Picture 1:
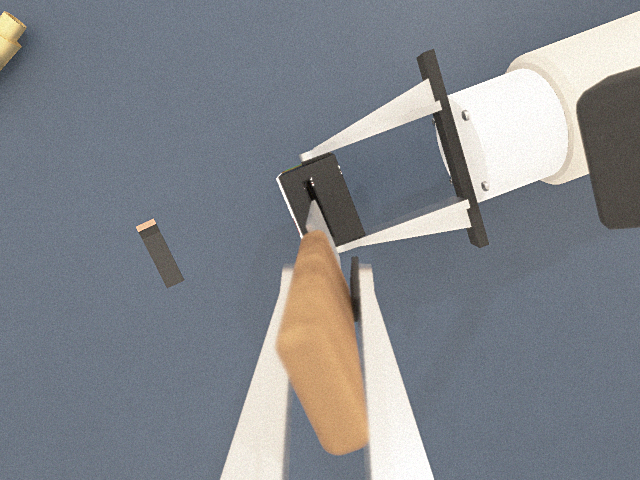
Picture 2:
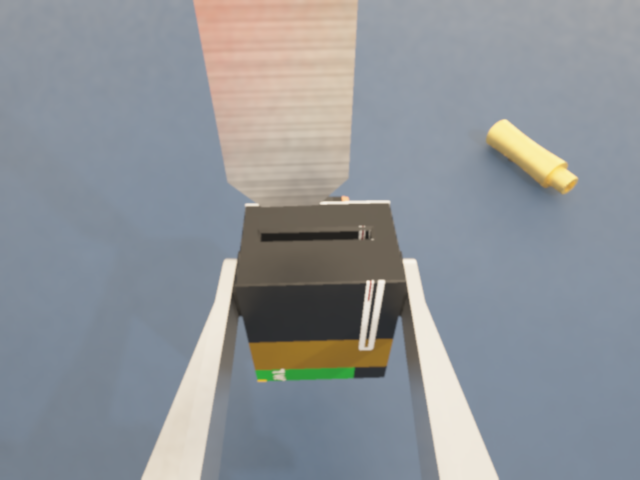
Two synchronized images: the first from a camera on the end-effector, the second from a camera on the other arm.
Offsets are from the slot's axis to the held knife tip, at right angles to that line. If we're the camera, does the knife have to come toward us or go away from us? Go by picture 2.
away from us

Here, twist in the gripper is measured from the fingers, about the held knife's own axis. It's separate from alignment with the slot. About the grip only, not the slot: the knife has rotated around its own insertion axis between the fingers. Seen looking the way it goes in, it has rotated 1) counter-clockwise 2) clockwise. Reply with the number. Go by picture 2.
1

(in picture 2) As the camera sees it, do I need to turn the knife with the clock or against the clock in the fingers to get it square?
with

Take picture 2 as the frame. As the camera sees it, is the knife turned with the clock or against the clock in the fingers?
against

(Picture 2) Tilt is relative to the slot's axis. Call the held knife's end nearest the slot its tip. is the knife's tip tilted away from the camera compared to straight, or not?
no

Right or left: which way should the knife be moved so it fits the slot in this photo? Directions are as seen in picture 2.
right

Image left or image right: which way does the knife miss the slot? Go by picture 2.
Image left

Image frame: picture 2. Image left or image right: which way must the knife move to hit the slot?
Image right
